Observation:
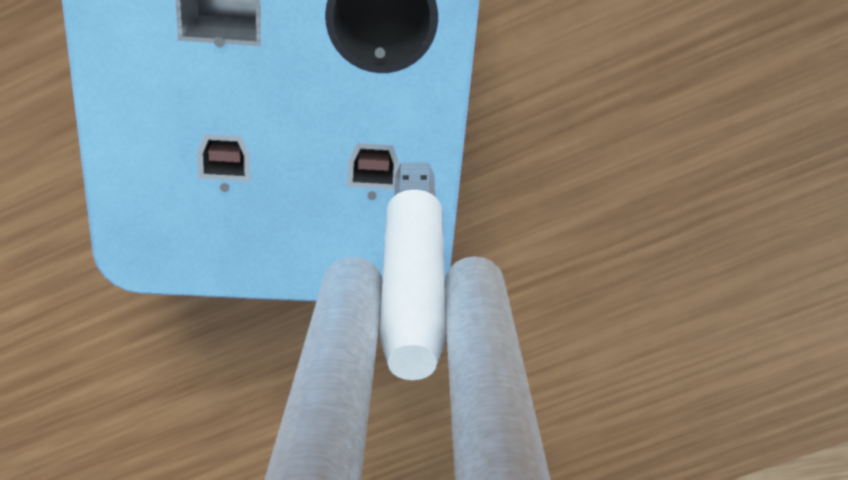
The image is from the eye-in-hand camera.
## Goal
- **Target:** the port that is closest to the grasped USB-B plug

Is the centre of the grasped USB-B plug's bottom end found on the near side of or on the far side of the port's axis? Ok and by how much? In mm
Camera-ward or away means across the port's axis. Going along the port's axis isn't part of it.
near side, 1 mm

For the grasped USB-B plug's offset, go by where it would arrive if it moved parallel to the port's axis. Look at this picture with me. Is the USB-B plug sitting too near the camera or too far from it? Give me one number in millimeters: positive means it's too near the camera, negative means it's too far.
+1 mm

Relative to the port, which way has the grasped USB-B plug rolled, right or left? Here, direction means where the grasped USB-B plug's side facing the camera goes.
left

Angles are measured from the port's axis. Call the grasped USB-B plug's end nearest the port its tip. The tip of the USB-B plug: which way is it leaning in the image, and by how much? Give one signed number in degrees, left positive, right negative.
-2.3°

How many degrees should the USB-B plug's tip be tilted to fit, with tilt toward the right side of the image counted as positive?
-2.3°

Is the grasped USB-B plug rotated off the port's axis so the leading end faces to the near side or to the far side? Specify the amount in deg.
near side, 8.6°

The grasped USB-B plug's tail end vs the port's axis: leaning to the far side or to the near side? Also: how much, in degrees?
far side, 8.6°

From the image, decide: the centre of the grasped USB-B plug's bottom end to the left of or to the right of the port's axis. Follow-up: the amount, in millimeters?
right, 9 mm

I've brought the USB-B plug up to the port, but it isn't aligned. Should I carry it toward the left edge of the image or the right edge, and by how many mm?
The left edge, 9 mm
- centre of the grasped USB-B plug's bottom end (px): [415, 177]
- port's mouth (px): [373, 166]
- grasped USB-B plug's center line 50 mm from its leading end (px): [412, 353]
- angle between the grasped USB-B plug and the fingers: 17.5°
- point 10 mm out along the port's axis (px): [373, 186]

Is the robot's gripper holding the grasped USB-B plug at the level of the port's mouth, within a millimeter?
no
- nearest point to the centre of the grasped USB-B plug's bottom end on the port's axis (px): [373, 183]
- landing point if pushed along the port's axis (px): [413, 160]
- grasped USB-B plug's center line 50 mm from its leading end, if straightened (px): [425, 315]
